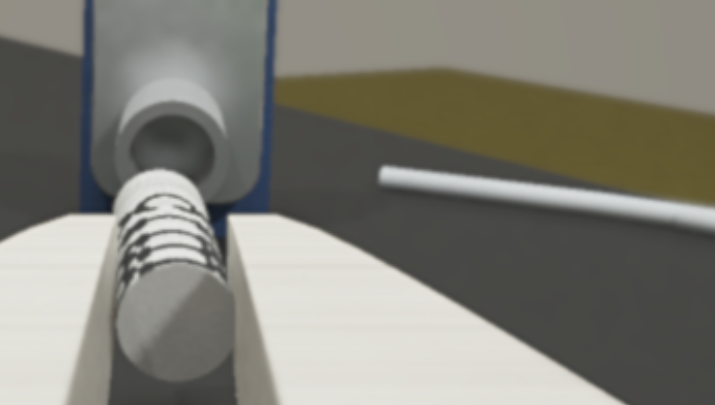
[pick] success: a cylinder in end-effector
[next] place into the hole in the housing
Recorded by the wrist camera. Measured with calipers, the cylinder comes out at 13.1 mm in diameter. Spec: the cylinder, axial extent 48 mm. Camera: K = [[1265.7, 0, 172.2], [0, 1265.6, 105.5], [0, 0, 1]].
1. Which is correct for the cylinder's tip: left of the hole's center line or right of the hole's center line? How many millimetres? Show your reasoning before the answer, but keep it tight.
Tip at [158, 214], hole at [172, 157]
Gap along the axis ≈ 60.9 mm
Pushed straight in, it lands at [162, 137]
Its miss has a component of 9.7 px left
Scale that way ≈ 5.2 px/mm
Offset = 9.7 / 5.2 = 1.9 mm
=> left, 1.9 mm

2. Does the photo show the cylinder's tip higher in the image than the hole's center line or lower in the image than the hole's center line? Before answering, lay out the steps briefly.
Tip at [158, 214], hole at [172, 157]
Gap along the axis ≈ 60.9 mm
Pushed straight in, it lands at [162, 137]
Its miss has a component of 19.4 px up in the image
Scale that way ≈ 5.11 px/mm
Offset = 19.4 / 5.11 = 3.8 mm
=> higher

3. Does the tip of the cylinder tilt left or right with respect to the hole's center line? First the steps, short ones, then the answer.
Tip at [158, 214]
30 mm back along its center line: [169, 275]
If it were straight, that would be at [156, 275]
The difference has a component of 13.2 px right
At about 8.26 px/mm, that's 13.2 / 8.26 = 1.6 mm
Its back end leans asin(1.6 / 30) = 3° that way, so its tip points left
=> left

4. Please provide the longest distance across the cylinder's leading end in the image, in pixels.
90 px

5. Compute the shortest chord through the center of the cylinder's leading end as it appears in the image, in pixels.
87 px

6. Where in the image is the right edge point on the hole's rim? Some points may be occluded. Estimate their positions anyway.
[215, 157]

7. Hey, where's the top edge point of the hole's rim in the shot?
[172, 114]

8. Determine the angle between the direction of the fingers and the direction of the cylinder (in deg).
3°

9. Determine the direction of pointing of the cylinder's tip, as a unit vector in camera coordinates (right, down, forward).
[-0.05, -0.16, 0.99]
